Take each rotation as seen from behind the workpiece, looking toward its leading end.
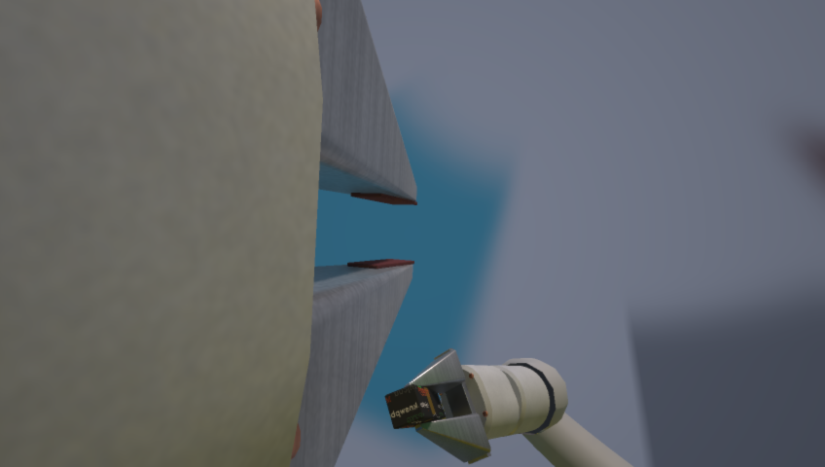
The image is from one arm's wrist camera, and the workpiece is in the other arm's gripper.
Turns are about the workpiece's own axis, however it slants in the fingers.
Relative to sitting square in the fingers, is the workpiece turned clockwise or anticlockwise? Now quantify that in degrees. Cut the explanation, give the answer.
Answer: 0°
